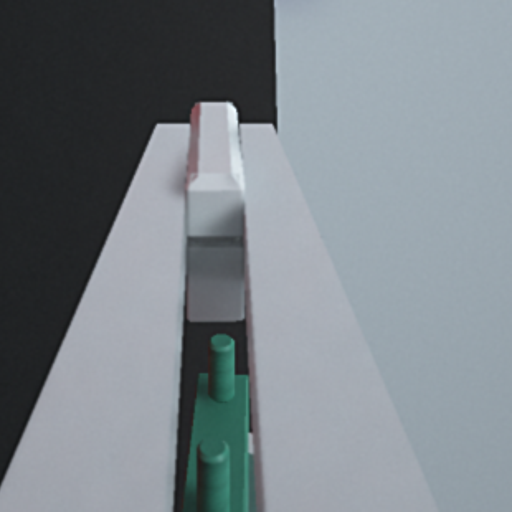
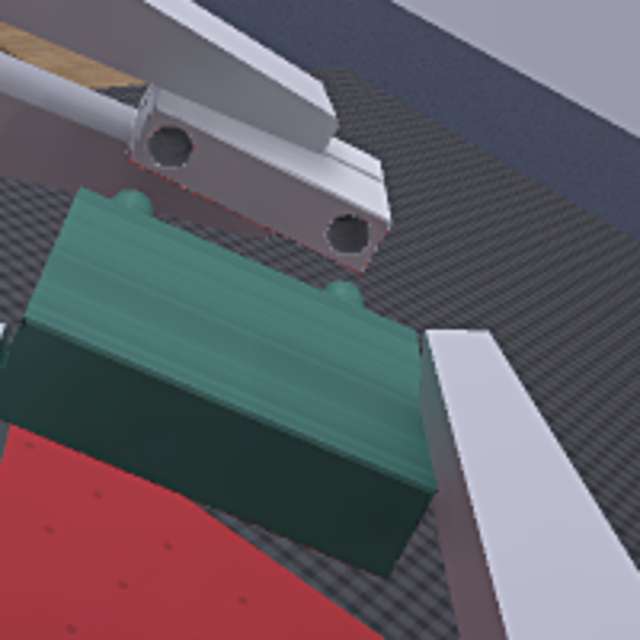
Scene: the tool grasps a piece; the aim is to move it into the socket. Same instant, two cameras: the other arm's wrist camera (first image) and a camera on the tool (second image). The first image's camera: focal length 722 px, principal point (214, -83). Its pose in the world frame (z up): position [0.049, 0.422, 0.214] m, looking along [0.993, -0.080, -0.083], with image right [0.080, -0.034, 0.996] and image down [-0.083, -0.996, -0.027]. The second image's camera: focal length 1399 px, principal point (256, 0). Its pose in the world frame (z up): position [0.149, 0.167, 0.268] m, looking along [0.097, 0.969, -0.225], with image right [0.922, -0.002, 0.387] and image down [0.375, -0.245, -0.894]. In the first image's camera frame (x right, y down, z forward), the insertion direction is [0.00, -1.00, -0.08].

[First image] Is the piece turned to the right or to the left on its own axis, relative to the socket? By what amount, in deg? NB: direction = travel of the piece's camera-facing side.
4° left
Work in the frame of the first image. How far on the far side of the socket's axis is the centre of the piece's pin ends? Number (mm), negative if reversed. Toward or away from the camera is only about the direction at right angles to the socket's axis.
-3
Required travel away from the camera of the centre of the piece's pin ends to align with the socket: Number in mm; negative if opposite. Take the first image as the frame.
3
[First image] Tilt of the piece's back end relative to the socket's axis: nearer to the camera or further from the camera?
Nearer
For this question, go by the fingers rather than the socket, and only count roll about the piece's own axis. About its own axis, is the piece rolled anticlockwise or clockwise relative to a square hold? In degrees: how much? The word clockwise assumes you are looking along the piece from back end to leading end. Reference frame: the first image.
22° clockwise
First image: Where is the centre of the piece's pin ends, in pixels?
(217, 387)
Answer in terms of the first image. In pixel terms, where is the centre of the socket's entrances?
(214, 258)
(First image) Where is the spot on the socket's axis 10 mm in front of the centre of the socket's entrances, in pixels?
(214, 309)
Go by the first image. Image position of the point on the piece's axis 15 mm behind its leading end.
(217, 466)
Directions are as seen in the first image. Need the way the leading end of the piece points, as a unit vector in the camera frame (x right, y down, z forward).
[0.00, -1.00, -0.04]
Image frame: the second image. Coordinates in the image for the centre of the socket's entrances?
(259, 191)
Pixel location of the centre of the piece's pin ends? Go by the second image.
(236, 253)
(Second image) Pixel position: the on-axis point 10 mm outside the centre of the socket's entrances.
(259, 222)
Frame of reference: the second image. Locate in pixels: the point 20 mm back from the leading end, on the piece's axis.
(225, 333)
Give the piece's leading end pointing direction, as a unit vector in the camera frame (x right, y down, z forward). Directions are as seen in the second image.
[0.05, -0.26, 0.97]
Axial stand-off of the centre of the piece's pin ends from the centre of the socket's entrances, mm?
23 mm
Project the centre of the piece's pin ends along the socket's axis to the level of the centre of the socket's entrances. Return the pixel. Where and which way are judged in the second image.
(240, 178)
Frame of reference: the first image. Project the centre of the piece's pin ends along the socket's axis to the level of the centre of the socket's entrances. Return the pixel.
(217, 268)
